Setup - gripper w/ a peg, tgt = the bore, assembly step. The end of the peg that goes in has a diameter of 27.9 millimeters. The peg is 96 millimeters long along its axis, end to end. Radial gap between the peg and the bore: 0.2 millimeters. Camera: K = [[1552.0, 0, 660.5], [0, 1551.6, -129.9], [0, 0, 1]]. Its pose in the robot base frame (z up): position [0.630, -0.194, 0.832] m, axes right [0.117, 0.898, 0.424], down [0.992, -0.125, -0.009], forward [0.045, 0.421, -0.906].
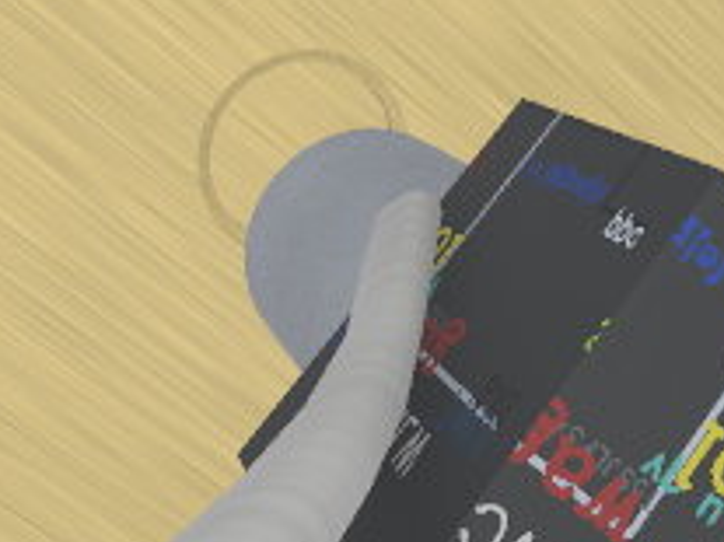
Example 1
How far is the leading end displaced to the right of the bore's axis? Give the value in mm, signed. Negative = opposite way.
-5.4
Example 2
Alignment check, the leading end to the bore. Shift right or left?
right
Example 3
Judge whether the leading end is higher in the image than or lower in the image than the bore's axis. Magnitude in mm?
lower, 1.6 mm
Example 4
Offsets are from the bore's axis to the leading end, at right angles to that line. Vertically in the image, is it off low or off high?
Low
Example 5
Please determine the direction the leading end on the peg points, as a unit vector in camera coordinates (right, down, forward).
[-0.42, 0.01, 0.91]
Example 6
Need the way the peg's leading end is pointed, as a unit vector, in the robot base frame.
[0.00, 0.00, -1.00]
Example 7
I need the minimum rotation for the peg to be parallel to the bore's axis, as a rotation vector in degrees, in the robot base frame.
[0, 0, 0]
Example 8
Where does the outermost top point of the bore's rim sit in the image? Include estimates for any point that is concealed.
(307, 62)
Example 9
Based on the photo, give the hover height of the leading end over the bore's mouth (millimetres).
56.2 mm
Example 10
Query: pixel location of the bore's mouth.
(306, 154)
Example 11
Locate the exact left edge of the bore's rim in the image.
(211, 161)
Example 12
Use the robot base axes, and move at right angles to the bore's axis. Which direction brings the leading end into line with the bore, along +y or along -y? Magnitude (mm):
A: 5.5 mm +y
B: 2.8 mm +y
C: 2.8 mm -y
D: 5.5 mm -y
A
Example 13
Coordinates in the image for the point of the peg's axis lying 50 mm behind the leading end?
(504, 363)
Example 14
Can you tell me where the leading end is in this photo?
(364, 246)
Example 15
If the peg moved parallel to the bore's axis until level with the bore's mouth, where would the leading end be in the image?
(271, 168)
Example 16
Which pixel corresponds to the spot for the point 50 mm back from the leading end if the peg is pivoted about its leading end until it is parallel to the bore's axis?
(504, 363)
